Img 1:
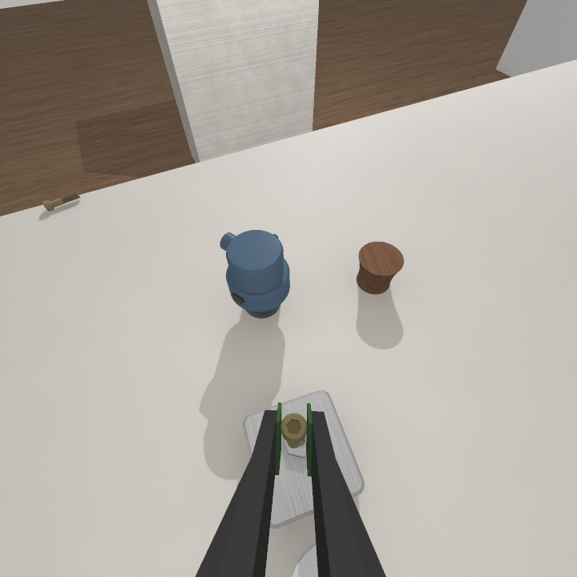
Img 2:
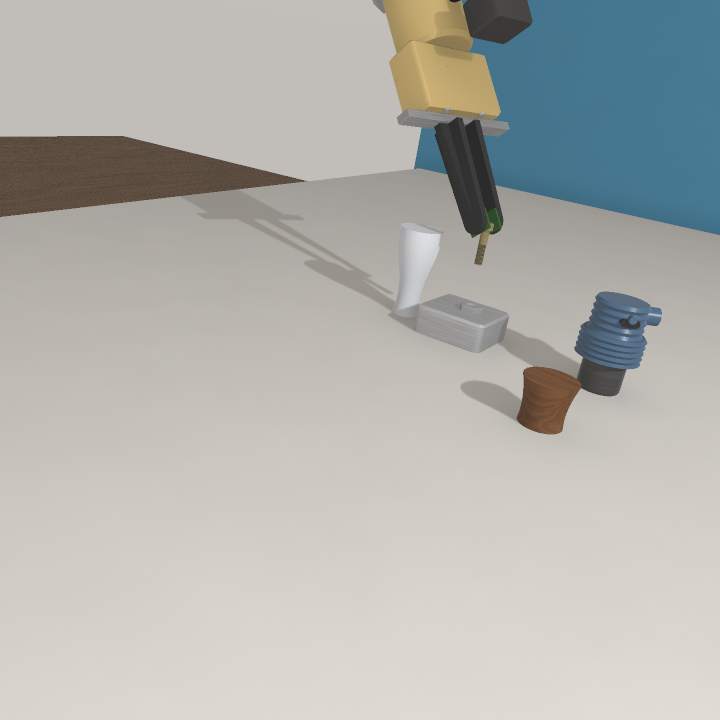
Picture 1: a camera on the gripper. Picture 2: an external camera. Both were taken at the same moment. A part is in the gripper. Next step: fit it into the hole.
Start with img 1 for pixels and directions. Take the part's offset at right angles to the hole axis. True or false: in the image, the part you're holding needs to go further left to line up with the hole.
False
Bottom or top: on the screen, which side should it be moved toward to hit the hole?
top
